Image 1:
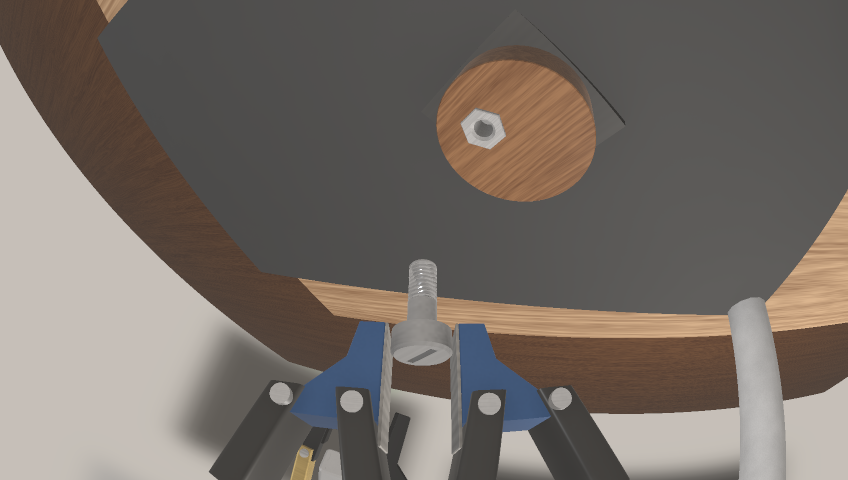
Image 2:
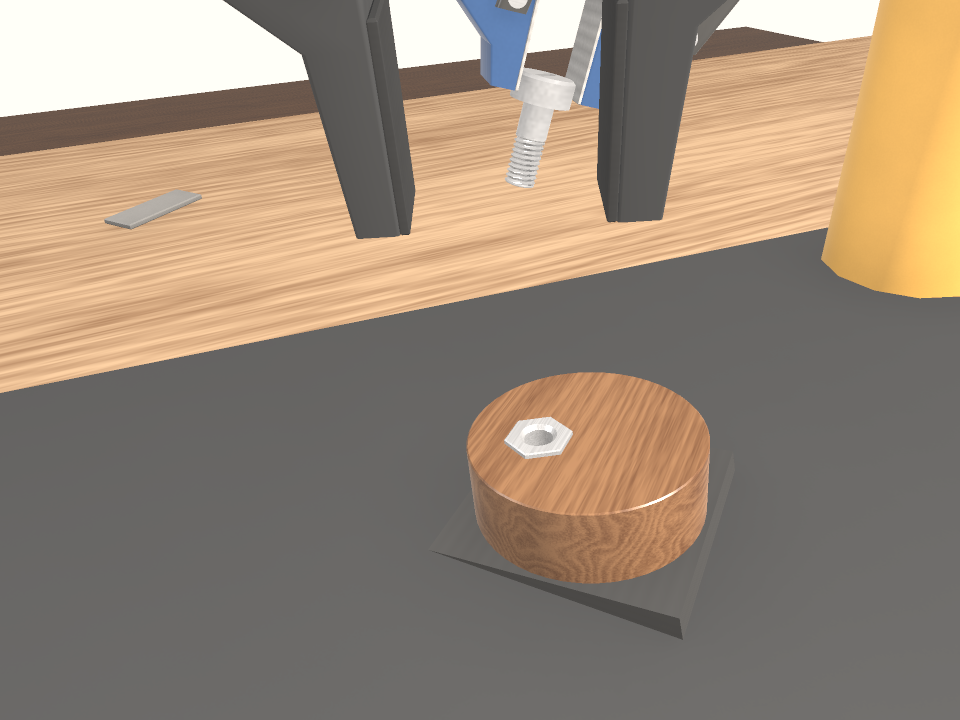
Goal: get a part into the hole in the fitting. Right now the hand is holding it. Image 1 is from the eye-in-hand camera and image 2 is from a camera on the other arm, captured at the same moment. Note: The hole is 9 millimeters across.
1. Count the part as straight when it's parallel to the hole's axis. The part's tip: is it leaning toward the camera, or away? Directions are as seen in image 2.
toward
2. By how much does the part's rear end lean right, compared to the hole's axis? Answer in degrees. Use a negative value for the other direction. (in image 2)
+19
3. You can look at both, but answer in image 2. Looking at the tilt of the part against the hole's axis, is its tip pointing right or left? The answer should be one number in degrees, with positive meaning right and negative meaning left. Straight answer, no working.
-19
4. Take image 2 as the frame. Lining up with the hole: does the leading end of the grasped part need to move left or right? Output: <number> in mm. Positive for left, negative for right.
+0.5
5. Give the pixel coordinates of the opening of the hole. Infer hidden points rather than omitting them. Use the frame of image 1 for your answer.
(482, 130)
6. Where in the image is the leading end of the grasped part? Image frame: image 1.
(423, 266)
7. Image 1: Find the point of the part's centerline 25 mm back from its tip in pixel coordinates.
(421, 348)
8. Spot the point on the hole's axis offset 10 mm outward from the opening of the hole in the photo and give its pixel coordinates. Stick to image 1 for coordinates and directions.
(478, 140)
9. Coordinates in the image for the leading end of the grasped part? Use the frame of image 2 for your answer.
(519, 183)
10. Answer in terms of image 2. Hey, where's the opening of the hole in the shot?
(538, 434)
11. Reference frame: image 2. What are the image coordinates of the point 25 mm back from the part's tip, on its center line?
(544, 84)
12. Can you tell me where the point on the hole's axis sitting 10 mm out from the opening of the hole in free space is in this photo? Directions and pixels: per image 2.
(536, 407)
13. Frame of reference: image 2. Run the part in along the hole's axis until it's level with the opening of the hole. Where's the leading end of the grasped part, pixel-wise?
(539, 436)
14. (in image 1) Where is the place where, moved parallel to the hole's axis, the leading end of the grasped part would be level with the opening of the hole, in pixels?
(483, 131)
